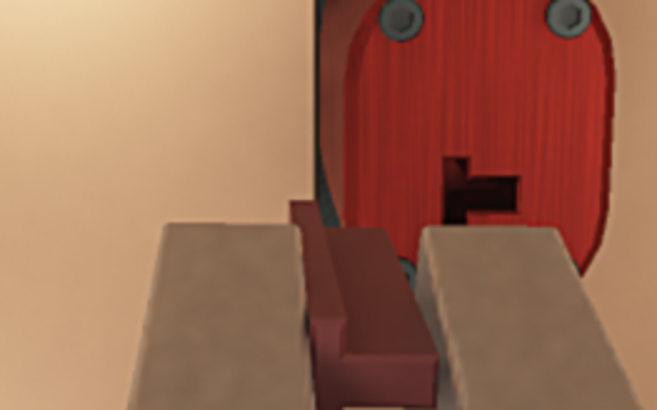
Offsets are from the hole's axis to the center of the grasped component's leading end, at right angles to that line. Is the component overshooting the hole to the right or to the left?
left
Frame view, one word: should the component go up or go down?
down
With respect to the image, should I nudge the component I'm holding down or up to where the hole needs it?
down
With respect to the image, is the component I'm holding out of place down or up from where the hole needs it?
up
